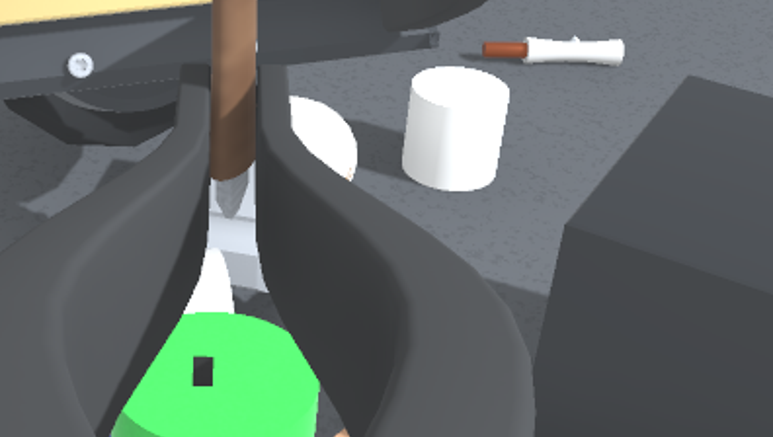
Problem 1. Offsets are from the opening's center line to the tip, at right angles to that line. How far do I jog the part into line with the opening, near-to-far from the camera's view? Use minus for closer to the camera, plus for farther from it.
+2.2 mm
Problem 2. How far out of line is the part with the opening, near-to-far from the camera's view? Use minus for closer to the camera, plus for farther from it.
-2.2 mm
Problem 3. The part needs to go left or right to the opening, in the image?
Left
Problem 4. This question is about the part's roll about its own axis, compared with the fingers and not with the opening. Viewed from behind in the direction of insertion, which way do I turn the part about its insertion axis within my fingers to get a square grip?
Anticlockwise
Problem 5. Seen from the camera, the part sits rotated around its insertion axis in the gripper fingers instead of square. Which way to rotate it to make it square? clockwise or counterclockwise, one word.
counterclockwise
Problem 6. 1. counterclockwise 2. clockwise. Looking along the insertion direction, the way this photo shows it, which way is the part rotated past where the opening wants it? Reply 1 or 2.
2
